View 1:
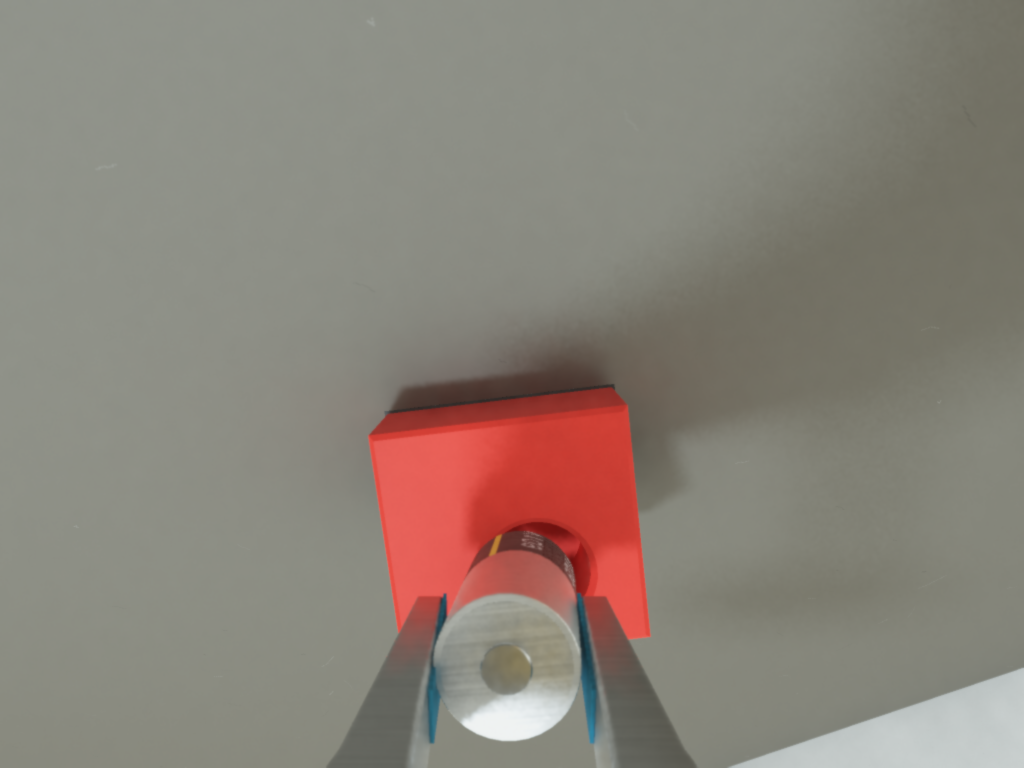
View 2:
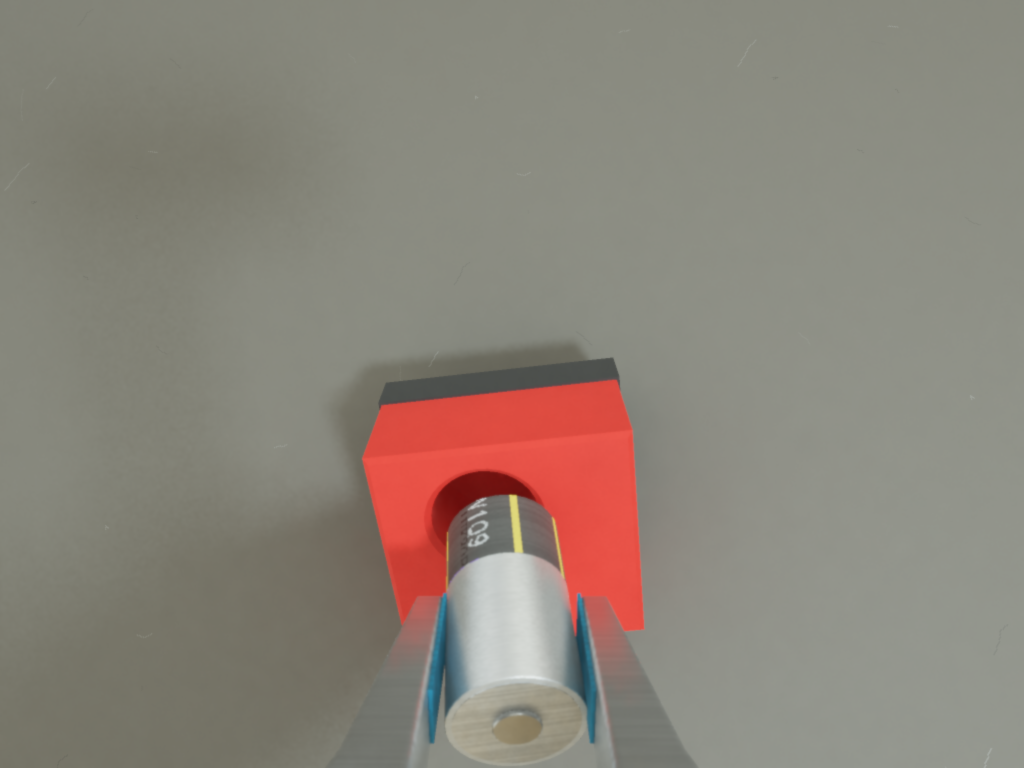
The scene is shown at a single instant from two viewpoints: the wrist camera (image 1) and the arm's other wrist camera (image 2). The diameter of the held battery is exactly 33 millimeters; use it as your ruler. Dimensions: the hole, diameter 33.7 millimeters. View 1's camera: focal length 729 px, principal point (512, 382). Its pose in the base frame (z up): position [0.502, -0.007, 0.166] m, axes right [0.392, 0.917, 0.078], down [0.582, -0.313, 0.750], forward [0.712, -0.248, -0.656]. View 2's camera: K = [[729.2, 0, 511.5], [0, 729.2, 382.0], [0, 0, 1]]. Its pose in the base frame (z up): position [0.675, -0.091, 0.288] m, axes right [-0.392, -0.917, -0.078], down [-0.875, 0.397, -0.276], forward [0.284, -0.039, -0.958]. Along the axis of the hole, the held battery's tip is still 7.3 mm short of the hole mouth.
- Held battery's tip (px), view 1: (521, 584)
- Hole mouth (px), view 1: (537, 575)
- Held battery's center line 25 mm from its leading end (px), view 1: (516, 612)
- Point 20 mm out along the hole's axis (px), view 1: (540, 603)
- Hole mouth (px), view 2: (485, 521)
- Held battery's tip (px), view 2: (502, 536)
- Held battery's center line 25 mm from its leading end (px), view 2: (507, 601)
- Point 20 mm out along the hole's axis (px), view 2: (483, 563)
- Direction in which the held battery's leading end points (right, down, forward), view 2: [-0.07, -0.52, 0.85]
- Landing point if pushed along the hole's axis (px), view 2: (502, 522)
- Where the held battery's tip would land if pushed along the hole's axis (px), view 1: (521, 574)
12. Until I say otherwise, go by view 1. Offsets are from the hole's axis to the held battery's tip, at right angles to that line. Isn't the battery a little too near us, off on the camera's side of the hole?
Yes
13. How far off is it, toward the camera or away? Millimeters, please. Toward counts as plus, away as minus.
+0.6 mm
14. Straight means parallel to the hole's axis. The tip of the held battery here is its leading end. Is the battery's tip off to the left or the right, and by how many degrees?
The right, 3°
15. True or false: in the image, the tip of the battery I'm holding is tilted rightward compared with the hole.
True
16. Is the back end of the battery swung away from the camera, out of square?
No
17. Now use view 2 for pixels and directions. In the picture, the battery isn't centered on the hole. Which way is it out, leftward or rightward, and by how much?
Rightward, 5.3 mm
